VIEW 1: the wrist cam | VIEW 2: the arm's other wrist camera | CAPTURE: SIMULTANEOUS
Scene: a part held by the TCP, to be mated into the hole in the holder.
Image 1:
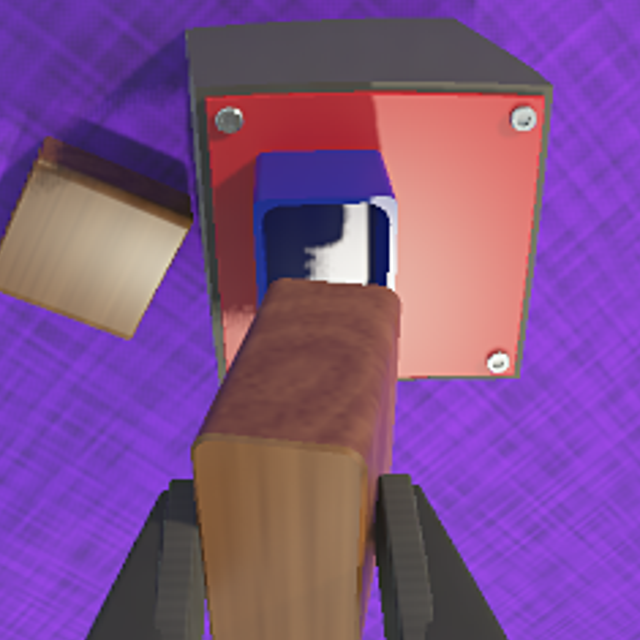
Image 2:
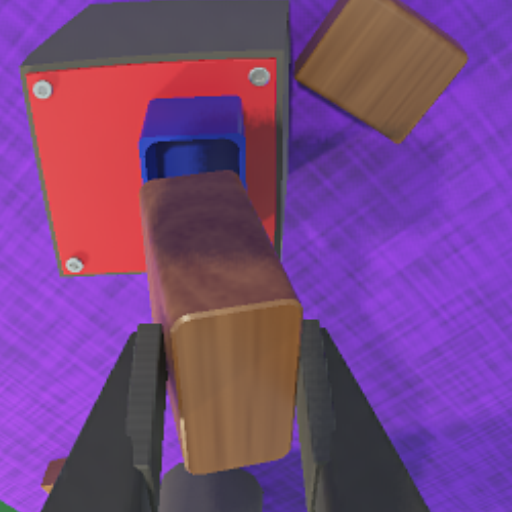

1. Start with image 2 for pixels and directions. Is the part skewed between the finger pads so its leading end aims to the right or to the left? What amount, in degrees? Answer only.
12° left
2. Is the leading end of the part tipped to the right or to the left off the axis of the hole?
left
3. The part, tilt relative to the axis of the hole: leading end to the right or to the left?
left
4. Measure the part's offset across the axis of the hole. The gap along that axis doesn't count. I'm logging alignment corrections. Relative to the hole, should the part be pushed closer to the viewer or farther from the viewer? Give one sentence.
It should be pushed farther from the viewer.
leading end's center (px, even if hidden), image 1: [332, 391]
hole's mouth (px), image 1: [326, 310]
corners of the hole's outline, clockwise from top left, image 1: [259, 206], [390, 203], [384, 402], [269, 405]
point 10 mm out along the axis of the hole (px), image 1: [328, 332]
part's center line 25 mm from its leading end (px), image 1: [311, 463]
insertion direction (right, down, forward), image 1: [-0.02, -0.66, 0.75]
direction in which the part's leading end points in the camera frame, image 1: [0.19, -0.63, 0.76]
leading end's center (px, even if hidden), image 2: [193, 254]
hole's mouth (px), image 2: [196, 217]
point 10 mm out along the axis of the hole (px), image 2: [195, 234]
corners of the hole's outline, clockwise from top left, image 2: [143, 142], [240, 138], [243, 283], [159, 286]
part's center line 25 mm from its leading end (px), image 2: [211, 313]
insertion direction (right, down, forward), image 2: [-0.02, -0.66, 0.75]
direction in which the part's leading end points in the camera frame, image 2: [-0.23, -0.66, 0.71]
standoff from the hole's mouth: 0.027 m
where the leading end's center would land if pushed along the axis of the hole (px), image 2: [195, 205]
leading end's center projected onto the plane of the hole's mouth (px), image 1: [326, 325]
